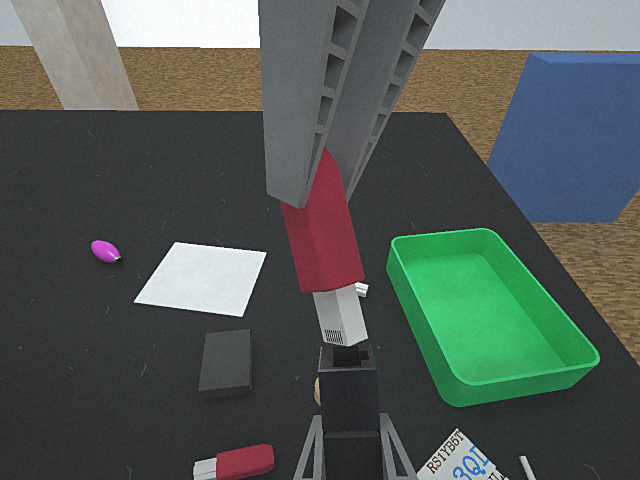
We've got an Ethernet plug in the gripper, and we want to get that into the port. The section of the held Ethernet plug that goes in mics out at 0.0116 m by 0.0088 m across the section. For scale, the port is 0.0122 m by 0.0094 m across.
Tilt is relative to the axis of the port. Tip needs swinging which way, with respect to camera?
Away from the camera.

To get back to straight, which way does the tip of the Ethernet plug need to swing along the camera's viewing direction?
Away from the camera

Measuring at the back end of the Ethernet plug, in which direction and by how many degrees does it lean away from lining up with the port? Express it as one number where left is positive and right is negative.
+9°

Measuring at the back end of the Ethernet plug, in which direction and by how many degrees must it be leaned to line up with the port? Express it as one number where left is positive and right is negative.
-9°

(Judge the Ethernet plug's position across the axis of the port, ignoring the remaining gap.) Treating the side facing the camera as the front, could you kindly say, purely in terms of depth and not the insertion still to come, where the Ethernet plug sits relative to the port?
Behind it
